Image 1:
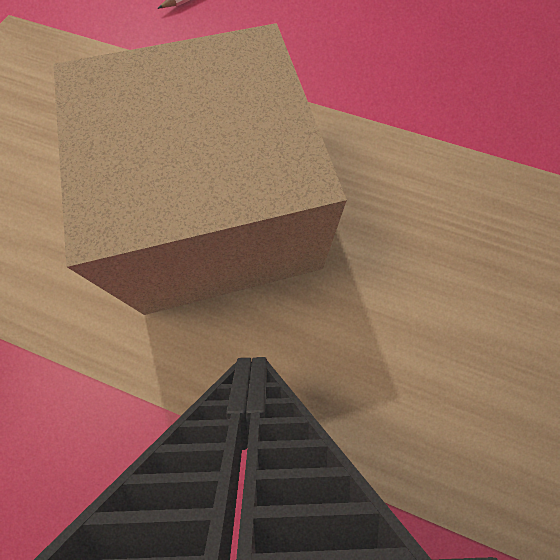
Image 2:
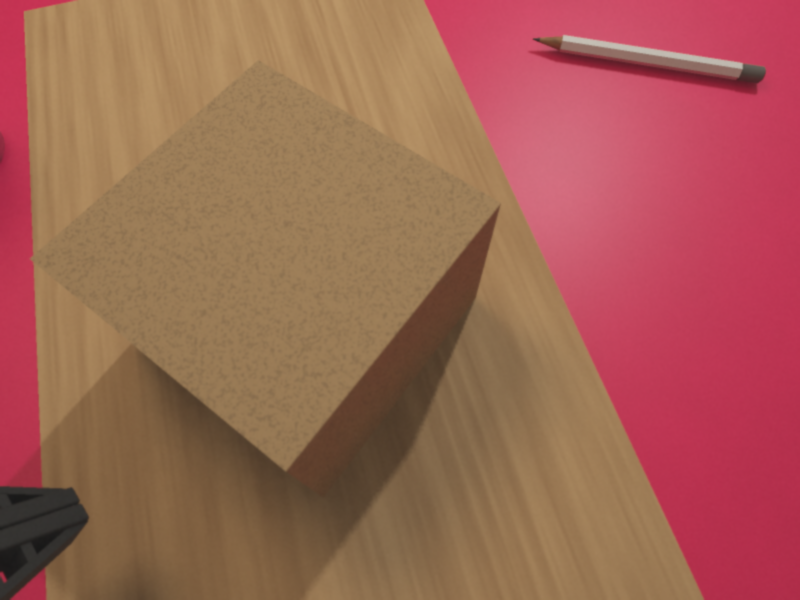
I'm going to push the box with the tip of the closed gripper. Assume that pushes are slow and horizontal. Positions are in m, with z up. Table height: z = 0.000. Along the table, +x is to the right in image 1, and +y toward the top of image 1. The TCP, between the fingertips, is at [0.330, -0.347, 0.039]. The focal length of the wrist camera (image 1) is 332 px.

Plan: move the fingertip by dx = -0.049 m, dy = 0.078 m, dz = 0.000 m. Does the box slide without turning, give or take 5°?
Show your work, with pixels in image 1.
The push goes from [252, 372] to [154, 203].
In image 1, it goes mostly up.
The center of mass is at [205, 179]. Projected to the push's height, it's at [203, 175].
The push's line passes left of the center of mass.
Pushing up, left of the center of mass, turns it clockwise.
Answer: No.

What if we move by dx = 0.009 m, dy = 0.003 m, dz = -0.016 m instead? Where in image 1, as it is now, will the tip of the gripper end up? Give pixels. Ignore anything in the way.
[275, 368]

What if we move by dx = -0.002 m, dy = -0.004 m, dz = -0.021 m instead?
[250, 384]
